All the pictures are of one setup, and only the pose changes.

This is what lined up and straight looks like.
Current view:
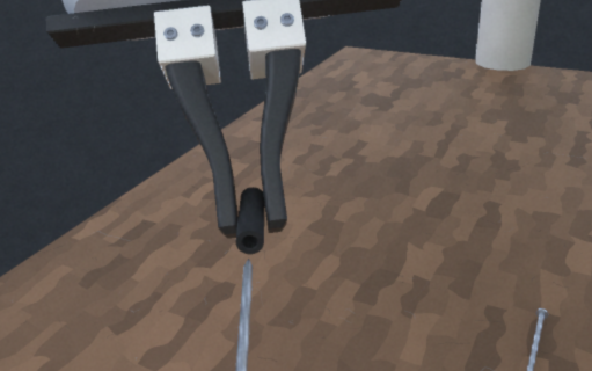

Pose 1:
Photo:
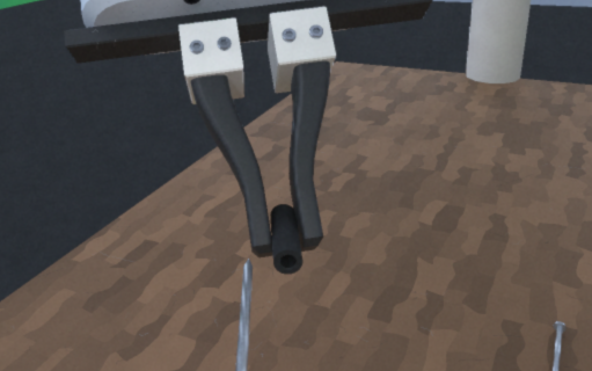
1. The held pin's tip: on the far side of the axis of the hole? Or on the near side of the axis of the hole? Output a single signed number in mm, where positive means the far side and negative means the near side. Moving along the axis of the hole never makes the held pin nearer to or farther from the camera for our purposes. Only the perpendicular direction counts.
-1.6

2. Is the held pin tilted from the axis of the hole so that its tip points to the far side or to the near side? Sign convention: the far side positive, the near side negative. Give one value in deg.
-2

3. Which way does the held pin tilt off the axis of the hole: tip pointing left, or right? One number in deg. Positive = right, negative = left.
2

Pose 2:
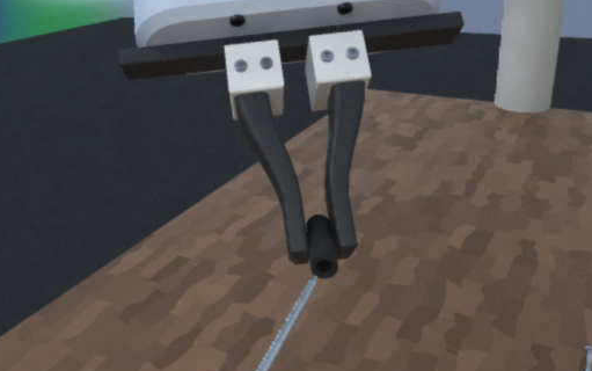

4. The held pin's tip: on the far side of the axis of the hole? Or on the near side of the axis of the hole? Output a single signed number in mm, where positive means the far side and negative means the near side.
-4.3

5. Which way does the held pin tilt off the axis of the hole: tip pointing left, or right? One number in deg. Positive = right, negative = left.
21
